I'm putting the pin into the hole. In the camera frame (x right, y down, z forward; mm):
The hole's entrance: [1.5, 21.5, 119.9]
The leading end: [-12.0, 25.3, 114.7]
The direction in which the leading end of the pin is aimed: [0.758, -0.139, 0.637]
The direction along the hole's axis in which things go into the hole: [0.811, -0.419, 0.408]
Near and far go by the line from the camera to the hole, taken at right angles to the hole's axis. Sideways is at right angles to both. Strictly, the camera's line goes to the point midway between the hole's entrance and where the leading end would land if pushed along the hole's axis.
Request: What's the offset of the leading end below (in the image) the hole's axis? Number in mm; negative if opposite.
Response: -2.9

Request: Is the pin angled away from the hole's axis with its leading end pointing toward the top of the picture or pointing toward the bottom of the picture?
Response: down

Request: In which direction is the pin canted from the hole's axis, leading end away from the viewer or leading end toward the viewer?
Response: away
